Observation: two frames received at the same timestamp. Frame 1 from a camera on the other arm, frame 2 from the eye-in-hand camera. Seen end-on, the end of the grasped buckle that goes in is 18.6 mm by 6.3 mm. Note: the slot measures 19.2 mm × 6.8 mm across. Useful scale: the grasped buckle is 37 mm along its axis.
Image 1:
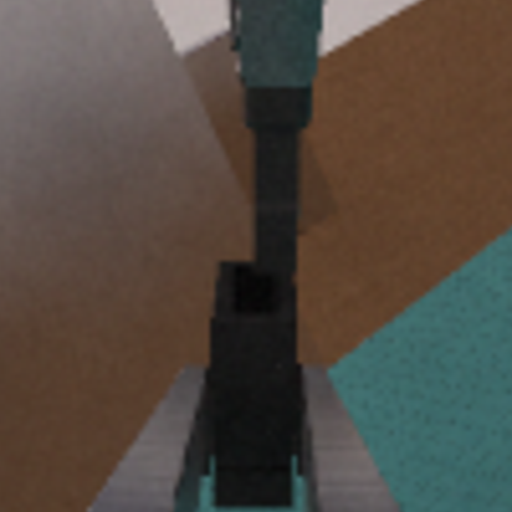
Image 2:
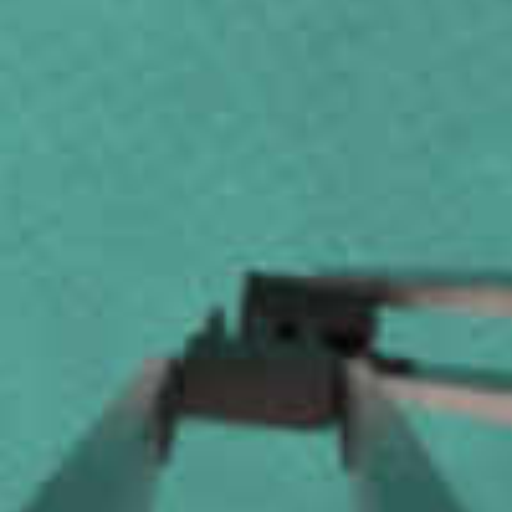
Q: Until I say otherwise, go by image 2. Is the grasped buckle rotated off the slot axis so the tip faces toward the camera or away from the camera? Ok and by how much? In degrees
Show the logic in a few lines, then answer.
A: If it were straight, the grasped buckle would be seen about 15° from end-on
It's seen about 15° from end-on
Its back end leans 15 - 15 = 0°
So: 0°

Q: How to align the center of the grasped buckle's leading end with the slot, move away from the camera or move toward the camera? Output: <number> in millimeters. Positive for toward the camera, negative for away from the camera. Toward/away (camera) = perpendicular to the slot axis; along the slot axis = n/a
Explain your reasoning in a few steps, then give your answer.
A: Image 2: tip at (261, 330), slot at (306, 346)
Image 1: tip at (275, 253), slot at (255, 288)
Let g be the gap along the axis, d the offset away from image 2's camera, and s the offset to the right in image 2
s ≈ -7.6 mm
In image 2 it looks -3.3 mm out along the axis: 0.28 g + 0.96 d + 0.06 s = -3.3
In image 1 it looks 5.1 mm out along the axis: 0.93 g - 0.03 d - 0.36 s = 5.1
Solving: g = 2.4 mm, d = -3.7 mm
So: -3.7

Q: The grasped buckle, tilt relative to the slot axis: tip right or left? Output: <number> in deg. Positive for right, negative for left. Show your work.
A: Tip at (261, 330)
30 mm back along its center line: (258, 384)
If it were straight, that would be at (257, 384)
The difference has a component of 0.3 px right
At about 6.97 px/mm, that's 0.3 / 6.97 = 0.0 mm
Its back end leans asin(0.0 / 30) = 0° that way
So: 0

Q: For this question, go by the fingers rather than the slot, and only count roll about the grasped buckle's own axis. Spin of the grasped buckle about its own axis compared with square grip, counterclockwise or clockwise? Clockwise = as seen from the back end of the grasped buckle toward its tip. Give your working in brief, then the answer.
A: Across its tip, its midline runs from (211, 324) to (310, 335)
Square in the fingers, that would run from (211, 329) to (311, 330)
So it's rolled about 5° clockwise
So: Clockwise
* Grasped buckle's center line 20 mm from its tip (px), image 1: (277, 120)
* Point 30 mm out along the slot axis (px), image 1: (256, 79)
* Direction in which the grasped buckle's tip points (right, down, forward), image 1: [-0.02, 0.97, 0.23]
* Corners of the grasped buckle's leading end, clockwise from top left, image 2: (213, 306), (312, 317), (308, 352), (209, 342)
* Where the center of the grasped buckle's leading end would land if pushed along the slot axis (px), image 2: (261, 326)
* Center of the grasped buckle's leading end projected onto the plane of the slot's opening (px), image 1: (275, 269)

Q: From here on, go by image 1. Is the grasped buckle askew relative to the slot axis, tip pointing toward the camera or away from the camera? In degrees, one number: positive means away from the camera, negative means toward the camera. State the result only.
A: 0

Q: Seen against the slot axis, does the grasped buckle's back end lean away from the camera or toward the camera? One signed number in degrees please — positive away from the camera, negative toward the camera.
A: 0
